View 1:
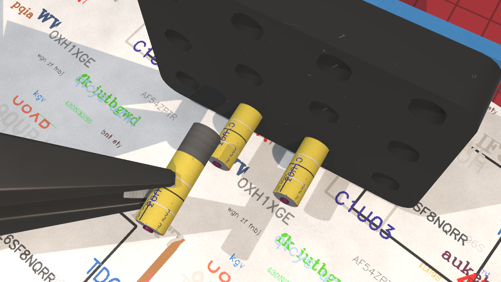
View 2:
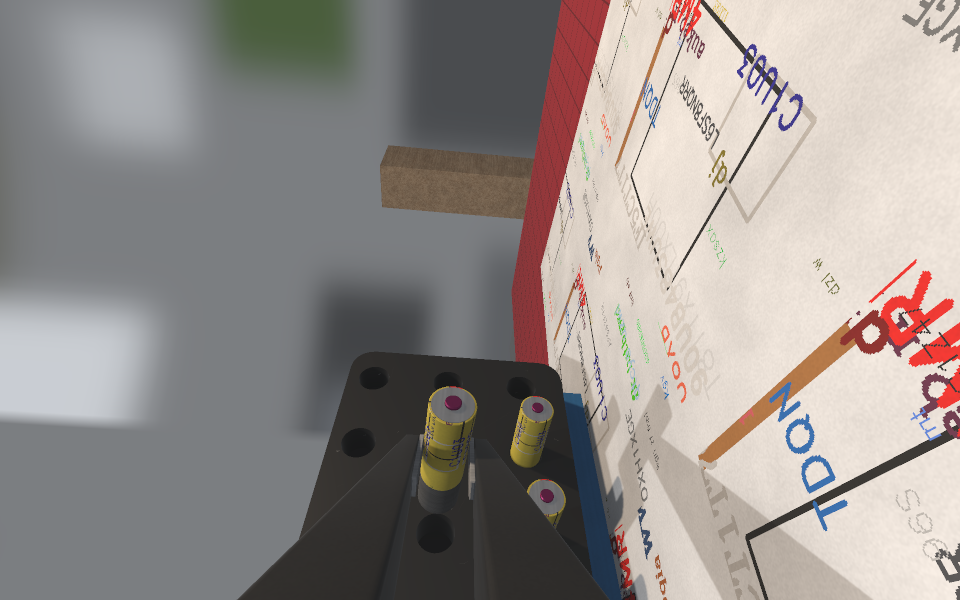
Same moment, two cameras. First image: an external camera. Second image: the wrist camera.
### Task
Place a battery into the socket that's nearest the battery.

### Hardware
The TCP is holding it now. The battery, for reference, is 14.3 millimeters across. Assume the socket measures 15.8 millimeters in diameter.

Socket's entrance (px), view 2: [435, 532]
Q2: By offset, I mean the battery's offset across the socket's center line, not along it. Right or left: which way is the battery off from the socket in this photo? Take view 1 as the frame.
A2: It's off to the left.
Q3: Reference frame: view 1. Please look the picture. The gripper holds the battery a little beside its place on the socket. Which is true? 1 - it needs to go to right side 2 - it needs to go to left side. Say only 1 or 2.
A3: 1
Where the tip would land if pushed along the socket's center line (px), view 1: [245, 73]
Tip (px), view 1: [207, 130]
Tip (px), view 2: [437, 494]
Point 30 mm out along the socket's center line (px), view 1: [215, 125]
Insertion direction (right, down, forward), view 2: [-0.09, 0.77, 0.63]
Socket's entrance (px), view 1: [248, 75]
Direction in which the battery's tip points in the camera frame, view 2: [-0.14, 0.78, 0.61]
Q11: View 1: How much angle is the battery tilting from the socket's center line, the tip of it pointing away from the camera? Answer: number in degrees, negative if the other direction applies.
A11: -2.6
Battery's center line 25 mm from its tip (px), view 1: [179, 177]
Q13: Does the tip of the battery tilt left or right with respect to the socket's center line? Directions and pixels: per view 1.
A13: Left
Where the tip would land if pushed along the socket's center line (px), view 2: [435, 537]
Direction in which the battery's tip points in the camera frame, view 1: [0.48, -0.83, 0.30]
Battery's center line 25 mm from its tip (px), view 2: [444, 454]
